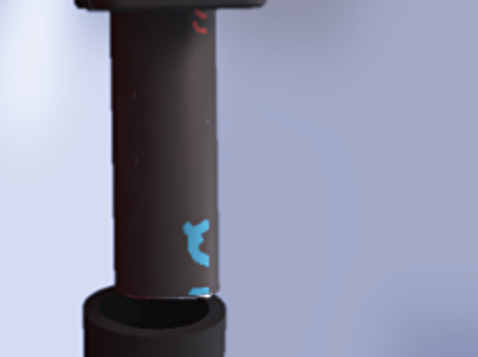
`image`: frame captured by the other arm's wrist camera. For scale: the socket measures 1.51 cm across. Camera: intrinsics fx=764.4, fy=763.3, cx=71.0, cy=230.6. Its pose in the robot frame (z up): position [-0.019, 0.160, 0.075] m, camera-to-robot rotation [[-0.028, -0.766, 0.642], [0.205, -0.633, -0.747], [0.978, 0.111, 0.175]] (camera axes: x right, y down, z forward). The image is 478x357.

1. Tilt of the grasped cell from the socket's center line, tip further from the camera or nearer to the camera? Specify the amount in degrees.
Nearer, 15°

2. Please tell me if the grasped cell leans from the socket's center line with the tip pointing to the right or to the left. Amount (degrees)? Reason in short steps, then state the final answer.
Tip at (166, 292)
30 mm back along its center line: (162, 71)
If it were straight, that would be at (169, 68)
The difference has a component of 6.6 px to the left
At about 7.79 px/mm, that's 6.6 / 7.79 = 0.8 mm
Its back end leans asin(0.8 / 30) = 2° that way, so its tip points to the right
Answer: Right, 2°

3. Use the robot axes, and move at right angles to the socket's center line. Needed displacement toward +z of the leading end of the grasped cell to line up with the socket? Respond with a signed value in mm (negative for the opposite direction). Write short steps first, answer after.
Move to the right ≈ -1.7 mm, along [-0.11, 0.28, 0.95]
Move further from the camera ≈ -0.3 mm, along [0.83, -0.49, 0.24]
z: -1.7 × 0.95 + -0.3 × 0.24 = -1.7 mm
Answer: -1.7

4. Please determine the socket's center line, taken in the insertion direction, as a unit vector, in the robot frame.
[-0.54, -0.82, 0.18]

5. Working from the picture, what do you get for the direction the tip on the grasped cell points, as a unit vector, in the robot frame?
[-0.75, -0.65, 0.14]

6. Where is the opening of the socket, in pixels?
(153, 306)

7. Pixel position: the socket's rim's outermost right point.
(209, 307)

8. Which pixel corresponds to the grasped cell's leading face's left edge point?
(113, 293)

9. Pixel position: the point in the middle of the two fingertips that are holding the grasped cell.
(158, 8)

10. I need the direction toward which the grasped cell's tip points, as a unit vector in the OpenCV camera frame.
[0.02, 1.00, 0.03]

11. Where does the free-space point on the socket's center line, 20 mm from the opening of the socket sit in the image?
(155, 162)

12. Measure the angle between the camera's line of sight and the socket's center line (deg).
67°

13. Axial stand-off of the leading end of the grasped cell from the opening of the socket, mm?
1.9 mm

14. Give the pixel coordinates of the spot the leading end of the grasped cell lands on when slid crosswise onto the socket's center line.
(153, 293)

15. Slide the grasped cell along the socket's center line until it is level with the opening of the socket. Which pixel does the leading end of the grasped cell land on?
(166, 305)
